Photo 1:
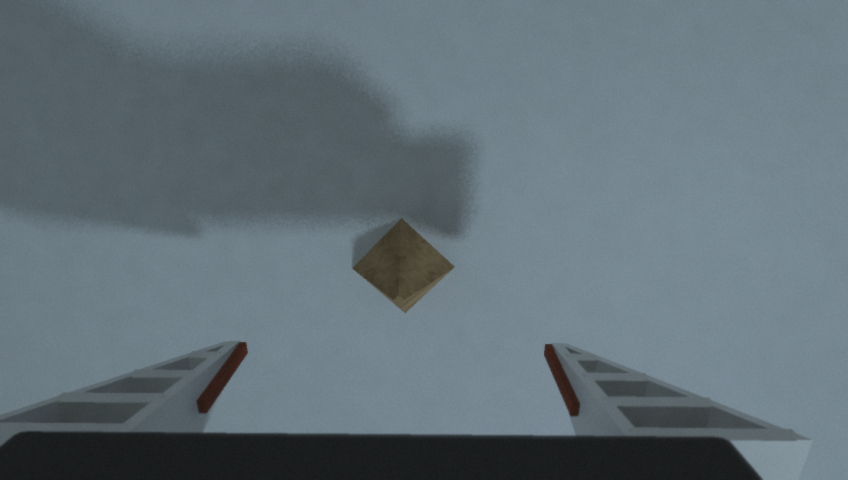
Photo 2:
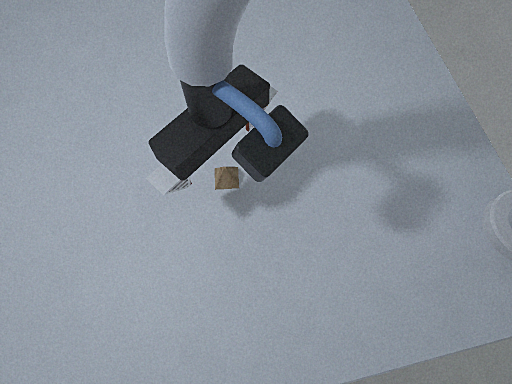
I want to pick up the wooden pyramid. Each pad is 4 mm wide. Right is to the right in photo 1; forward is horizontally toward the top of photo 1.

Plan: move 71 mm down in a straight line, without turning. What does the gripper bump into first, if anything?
The table
